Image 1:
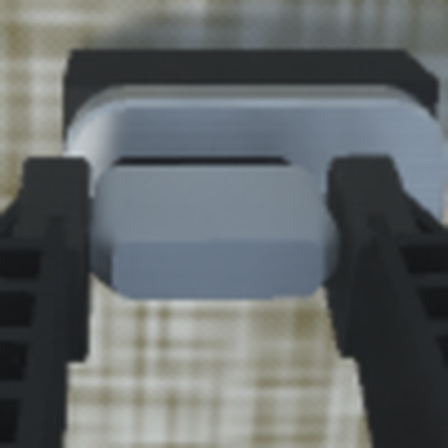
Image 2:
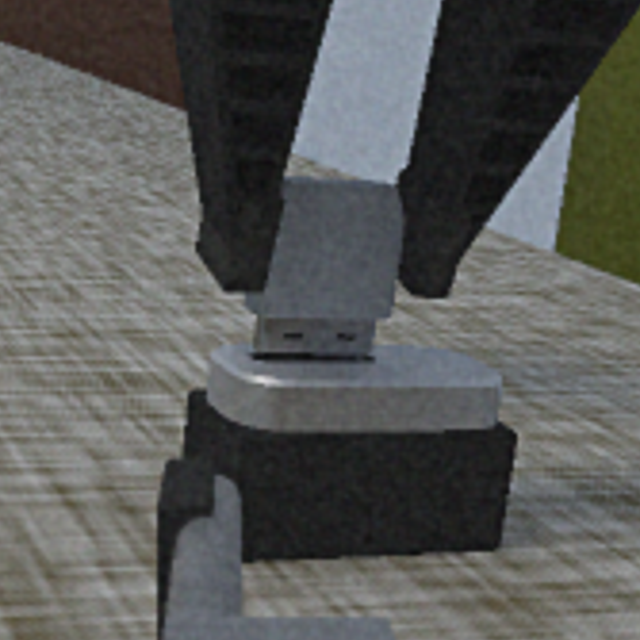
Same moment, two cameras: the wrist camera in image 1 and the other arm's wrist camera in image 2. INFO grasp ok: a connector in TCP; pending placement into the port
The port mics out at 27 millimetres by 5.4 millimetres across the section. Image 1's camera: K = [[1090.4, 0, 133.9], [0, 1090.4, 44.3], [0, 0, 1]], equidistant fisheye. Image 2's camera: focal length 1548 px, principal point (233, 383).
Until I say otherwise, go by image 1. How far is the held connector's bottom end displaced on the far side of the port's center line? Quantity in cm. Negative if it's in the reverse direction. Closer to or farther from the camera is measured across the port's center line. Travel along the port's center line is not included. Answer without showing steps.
-0.01
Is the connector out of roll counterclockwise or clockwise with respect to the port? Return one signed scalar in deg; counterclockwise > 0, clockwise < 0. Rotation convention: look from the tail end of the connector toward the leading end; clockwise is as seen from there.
0
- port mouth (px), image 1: (200, 176)
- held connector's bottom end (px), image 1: (200, 178)
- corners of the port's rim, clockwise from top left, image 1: (112, 160), (288, 159), (287, 192), (112, 193)
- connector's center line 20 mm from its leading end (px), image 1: (210, 226)
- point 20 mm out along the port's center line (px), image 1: (209, 223)
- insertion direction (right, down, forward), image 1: [0.00, -0.20, 0.98]
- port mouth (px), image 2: (313, 357)
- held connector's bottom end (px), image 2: (313, 351)
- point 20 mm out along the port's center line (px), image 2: (324, 261)
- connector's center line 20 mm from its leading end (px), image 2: (325, 255)
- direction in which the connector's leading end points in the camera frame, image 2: [-0.11, 0.96, 0.25]
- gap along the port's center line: 0.12 cm
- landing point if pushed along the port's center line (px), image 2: (312, 357)
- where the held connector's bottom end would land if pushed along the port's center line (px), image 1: (200, 176)
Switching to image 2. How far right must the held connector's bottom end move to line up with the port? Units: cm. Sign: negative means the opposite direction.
0.02
